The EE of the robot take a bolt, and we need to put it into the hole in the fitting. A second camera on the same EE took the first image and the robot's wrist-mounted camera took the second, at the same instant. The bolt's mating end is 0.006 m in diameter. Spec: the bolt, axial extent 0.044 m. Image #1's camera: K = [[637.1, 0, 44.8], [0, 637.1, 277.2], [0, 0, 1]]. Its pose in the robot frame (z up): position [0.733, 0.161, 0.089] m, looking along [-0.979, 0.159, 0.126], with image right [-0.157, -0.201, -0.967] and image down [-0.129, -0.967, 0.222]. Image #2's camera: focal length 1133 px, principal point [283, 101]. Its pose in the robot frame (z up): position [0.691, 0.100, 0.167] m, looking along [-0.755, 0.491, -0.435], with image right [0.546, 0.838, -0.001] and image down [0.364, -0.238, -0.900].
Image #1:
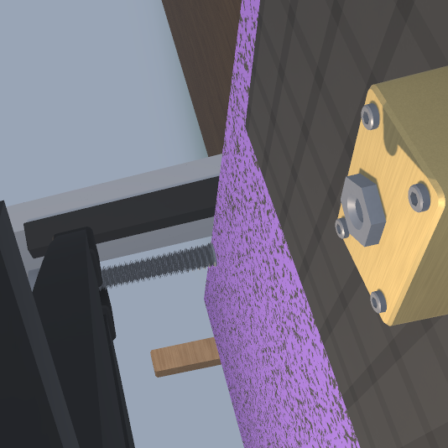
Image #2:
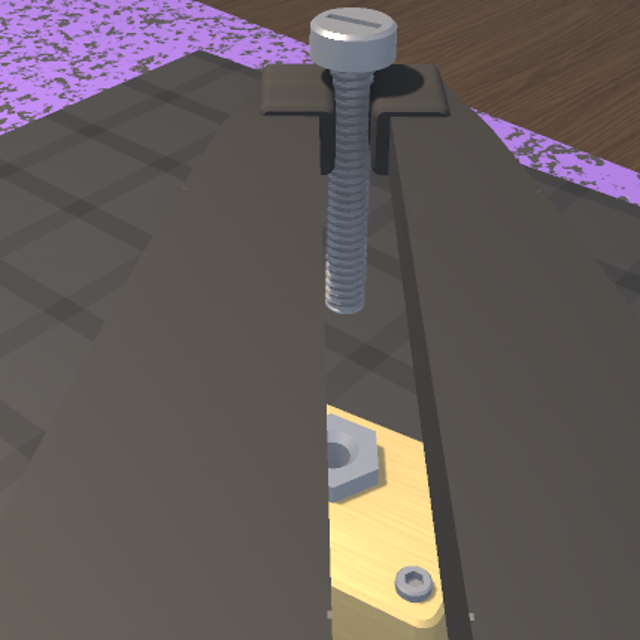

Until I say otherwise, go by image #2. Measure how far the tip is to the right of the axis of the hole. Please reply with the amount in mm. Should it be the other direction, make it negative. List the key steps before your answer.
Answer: Tip at [344, 303], hole at [331, 449]
Gap along the axis ≈ 35.2 mm
Pushed straight in, it lands at [339, 484]
Its miss has a component of 8.8 px to the right
Scale that way ≈ 6.12 px/mm
Offset = 8.8 / 6.12 = 1.4 mm
Final answer: 1.4

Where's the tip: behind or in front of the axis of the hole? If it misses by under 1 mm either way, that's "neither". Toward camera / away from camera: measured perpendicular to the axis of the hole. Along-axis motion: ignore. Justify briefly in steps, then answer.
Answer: Image #2: tip at [344, 303], hole at [331, 449]
Image #1: tip at [214, 254], hole at [355, 211]
Let g be the gap along the axis, d the offset away from image #2's camera, and s the offset to the right in image #2
s ≈ 1.4 mm
In image #2 it looks 20.4 mm out along the axis: 0.73 g + 0.68 d = 20.4
In image #1 it looks 30.7 mm out along the axis: 0.94 g + 0.29 d - 0.15 s = 30.7
Solving: g = 35.3 mm, d = -7.9 mm
Final answer: In front

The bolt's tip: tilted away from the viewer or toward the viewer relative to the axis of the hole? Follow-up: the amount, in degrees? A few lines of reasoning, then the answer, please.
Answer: If it were straight, the bolt would be seen about 54° from end-on
It's seen about 55° from end-on
Its back end leans 55 - 54 = 1° away from the viewer, so its tip points toward the viewer
Final answer: 1° toward
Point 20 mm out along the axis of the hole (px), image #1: [270, 231]
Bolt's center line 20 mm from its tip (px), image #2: [348, 183]
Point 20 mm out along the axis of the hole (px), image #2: [334, 352]
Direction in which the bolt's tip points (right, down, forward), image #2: [0.00, 0.91, 0.42]
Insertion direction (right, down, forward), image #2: [0.00, 0.90, 0.44]
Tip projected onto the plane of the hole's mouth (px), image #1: [369, 219]

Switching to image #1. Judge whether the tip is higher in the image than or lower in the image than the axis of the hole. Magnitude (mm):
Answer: 2.5 mm lower

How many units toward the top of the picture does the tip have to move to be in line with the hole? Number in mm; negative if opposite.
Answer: 2.5

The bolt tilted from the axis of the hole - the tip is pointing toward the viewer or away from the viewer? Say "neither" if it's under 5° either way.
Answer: neither

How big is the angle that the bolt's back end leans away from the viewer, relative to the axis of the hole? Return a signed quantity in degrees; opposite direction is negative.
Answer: 1
